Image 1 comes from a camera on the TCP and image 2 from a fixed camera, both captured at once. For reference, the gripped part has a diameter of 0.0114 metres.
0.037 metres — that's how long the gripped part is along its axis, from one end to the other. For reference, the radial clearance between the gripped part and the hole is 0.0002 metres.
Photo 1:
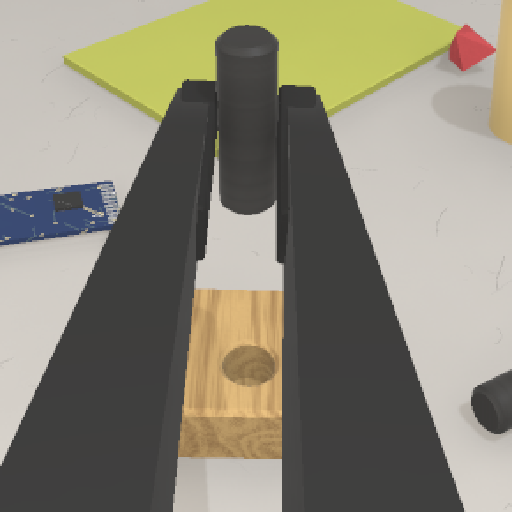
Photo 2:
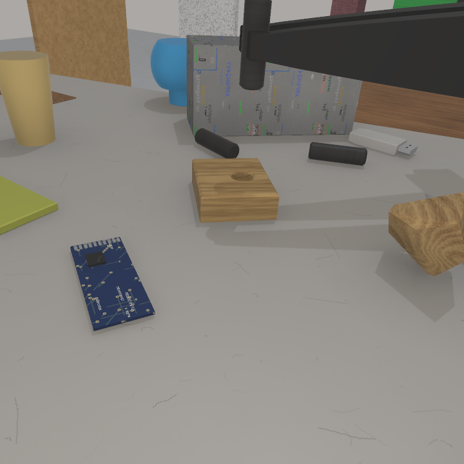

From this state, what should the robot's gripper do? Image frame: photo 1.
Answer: Swing the gripped part's top 3 degrees to the right, pivoting on its bottom. Move the gripped part 2.2 mm to the right and 0.8 mm away from the viewer. Then push it straight in.
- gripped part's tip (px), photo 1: (248, 201)
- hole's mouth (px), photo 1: (249, 361)
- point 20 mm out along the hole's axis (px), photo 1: (253, 294)
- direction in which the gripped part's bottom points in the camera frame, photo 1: [-0.02, 0.87, 0.49]
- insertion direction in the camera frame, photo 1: [-0.07, 0.87, 0.49]
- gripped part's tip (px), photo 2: (251, 87)
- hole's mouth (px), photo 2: (242, 175)
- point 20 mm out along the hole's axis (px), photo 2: (244, 138)
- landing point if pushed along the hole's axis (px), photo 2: (244, 177)
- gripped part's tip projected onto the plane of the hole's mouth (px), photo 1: (239, 364)
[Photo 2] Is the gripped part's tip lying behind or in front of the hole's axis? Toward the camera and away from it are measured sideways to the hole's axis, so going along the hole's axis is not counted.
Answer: in front
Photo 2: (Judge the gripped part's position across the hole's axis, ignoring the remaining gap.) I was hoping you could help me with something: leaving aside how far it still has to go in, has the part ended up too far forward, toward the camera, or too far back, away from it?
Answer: forward
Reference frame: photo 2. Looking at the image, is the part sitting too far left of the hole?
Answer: No
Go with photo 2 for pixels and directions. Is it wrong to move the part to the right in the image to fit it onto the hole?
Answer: Yes
